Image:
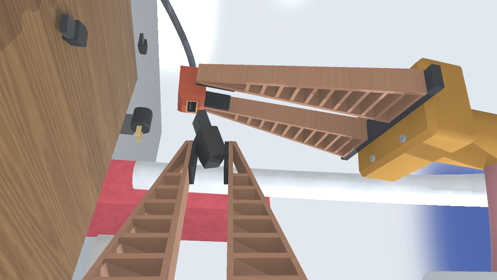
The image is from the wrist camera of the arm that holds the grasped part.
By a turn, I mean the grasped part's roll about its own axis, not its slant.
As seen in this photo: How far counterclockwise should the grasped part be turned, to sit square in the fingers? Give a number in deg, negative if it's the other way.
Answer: 21
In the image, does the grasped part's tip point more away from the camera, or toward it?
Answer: away
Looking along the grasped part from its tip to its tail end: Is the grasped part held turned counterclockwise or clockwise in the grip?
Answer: counterclockwise
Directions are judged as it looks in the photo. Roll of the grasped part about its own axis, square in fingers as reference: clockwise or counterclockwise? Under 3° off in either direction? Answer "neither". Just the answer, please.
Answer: clockwise
